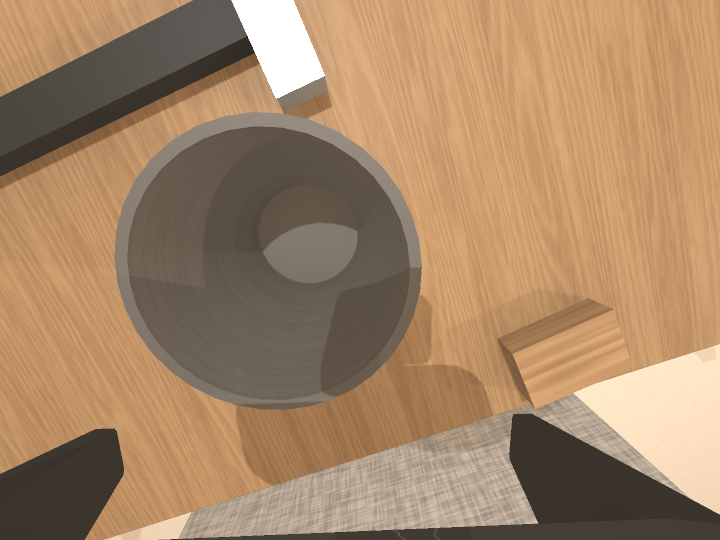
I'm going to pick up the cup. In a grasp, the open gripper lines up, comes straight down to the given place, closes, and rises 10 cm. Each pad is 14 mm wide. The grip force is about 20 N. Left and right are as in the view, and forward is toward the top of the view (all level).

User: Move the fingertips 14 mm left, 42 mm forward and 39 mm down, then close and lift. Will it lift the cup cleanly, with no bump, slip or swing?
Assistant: Yes

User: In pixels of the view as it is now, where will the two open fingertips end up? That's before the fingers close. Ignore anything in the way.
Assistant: [134, 262] and [432, 255]

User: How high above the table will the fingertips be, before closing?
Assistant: 79 mm
